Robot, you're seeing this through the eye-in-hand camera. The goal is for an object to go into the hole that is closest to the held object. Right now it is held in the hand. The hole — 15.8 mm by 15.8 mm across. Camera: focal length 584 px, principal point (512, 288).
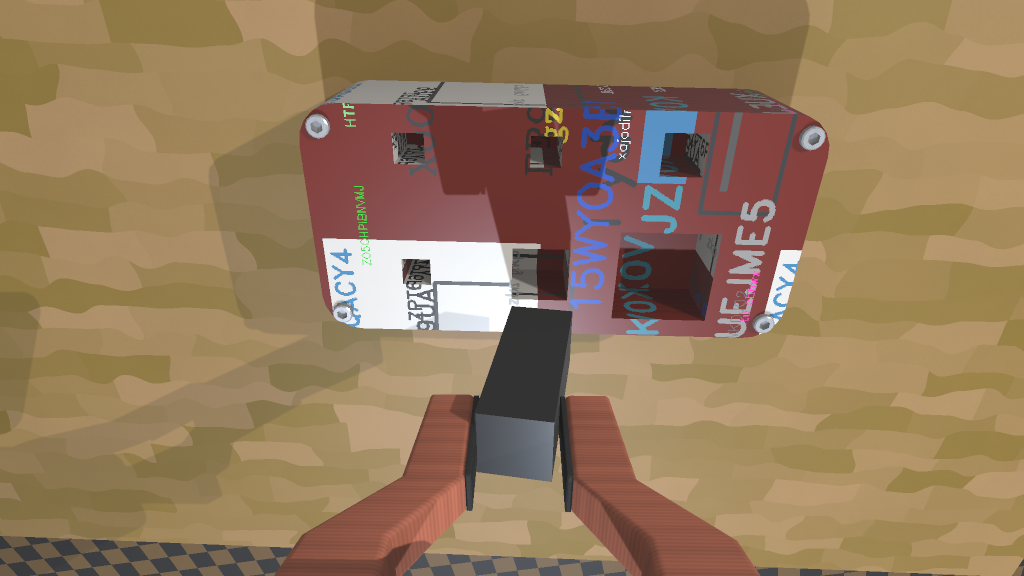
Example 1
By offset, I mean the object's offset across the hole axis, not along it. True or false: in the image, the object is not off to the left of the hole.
False
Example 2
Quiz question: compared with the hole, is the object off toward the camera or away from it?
Away from it
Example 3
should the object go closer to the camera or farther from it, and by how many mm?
closer to the camera, 8.7 mm
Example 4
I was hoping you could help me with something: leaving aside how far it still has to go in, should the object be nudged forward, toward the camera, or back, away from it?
forward
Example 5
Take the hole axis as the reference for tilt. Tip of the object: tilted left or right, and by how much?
Right by 9.0°
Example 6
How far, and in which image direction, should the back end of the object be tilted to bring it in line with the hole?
9.0° to the right
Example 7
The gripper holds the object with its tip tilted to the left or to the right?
The tip is tilted to the right.
